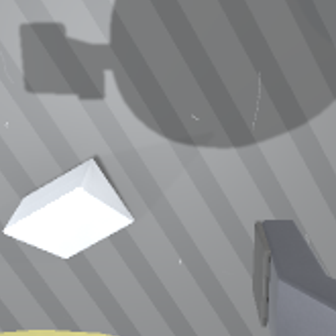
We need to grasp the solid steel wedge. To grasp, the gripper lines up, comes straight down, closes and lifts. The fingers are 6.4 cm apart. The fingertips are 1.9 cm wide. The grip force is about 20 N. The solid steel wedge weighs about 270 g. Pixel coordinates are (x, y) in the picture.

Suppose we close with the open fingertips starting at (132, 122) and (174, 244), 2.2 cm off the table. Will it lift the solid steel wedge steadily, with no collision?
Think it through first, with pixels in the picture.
Way in: clear.
Between the pads: nothing. They close 1.5 cm to the side of it.
Answer: No.
